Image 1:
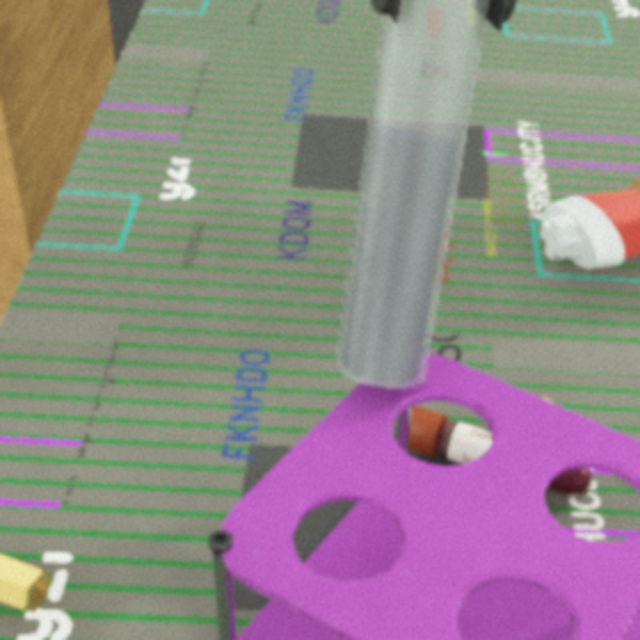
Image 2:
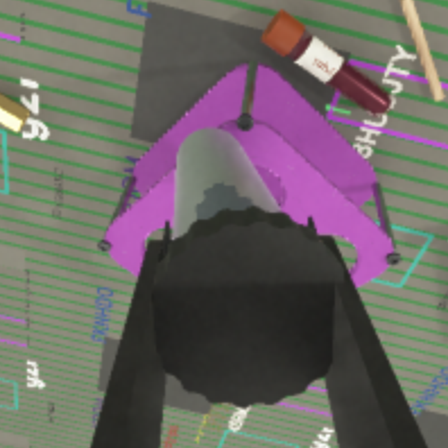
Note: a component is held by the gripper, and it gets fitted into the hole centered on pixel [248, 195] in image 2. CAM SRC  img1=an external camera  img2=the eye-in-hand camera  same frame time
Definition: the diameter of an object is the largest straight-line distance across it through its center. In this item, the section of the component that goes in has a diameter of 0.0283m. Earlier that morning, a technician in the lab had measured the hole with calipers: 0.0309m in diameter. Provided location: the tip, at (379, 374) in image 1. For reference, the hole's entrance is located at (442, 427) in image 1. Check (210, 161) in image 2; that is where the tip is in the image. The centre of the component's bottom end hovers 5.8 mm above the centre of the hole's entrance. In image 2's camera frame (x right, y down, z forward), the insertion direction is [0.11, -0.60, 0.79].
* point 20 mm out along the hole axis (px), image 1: (448, 377)
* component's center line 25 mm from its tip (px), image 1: (391, 297)
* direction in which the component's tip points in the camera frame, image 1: [-0.15, 0.93, 0.35]
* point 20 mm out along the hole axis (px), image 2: (245, 223)
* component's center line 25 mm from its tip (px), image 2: (214, 175)
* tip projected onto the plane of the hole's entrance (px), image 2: (212, 154)
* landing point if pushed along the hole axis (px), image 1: (378, 388)

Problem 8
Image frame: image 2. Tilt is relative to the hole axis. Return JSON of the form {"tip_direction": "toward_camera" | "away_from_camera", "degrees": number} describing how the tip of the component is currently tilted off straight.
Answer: {"tip_direction": "away_from_camera", "degrees": 21.5}

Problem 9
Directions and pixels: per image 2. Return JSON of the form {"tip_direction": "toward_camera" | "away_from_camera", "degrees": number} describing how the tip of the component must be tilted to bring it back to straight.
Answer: {"tip_direction": "toward_camera", "degrees": 21.5}

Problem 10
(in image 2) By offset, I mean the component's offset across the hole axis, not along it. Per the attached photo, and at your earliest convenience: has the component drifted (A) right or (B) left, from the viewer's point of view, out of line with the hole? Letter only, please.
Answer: B

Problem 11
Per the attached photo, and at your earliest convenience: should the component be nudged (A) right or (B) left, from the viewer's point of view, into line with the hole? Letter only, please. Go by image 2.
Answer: A

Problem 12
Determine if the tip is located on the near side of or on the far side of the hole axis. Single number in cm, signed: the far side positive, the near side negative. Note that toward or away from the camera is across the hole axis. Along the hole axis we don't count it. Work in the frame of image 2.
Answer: -1.82

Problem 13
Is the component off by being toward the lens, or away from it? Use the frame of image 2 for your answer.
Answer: Toward the lens, 18.2 mm.

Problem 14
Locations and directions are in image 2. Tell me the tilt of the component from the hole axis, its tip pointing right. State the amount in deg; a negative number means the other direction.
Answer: -7.1

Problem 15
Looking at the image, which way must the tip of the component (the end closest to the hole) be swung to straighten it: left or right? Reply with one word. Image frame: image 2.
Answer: right

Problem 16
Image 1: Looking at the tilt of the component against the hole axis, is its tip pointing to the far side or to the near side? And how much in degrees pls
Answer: 22.3° to the near side

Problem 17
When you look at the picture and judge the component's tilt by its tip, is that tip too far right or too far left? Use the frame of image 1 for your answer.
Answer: The tip is too far left.

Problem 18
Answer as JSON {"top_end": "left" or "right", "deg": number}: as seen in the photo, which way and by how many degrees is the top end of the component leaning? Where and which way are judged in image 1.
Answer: {"top_end": "right", "deg": 3.7}
